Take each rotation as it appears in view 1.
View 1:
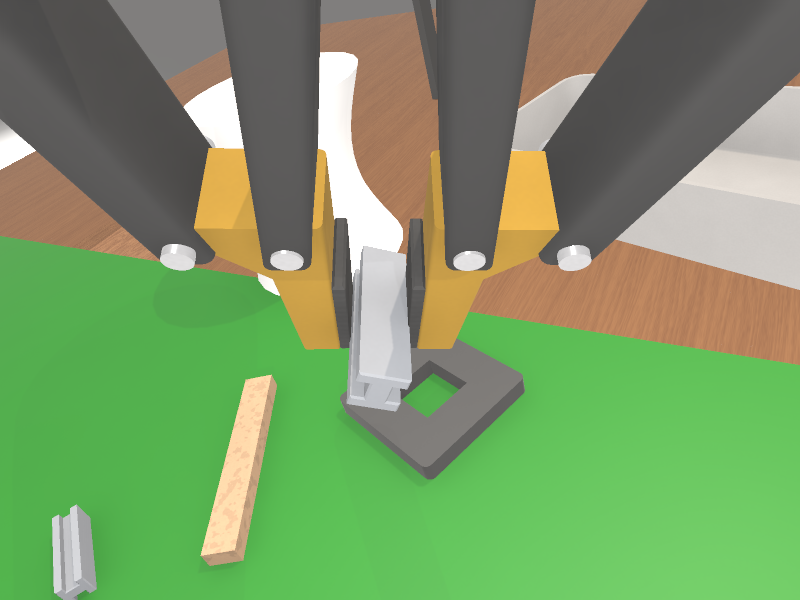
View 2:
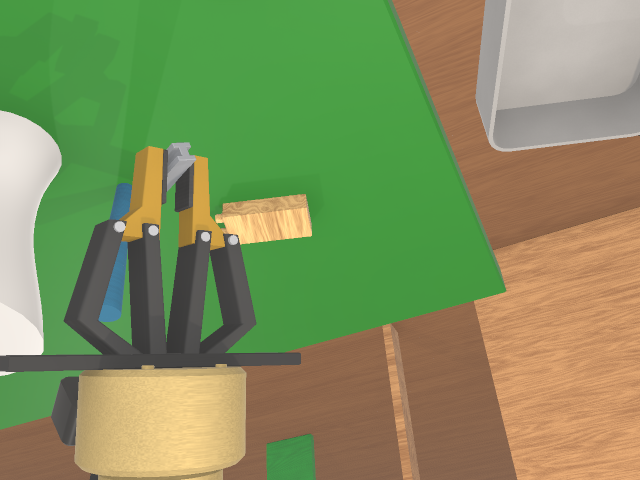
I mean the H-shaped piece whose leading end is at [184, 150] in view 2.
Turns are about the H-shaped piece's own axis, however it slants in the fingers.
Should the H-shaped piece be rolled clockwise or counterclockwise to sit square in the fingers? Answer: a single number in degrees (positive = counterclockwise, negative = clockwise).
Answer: 15.4
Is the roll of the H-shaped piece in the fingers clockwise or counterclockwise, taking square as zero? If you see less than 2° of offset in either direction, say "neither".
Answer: Clockwise
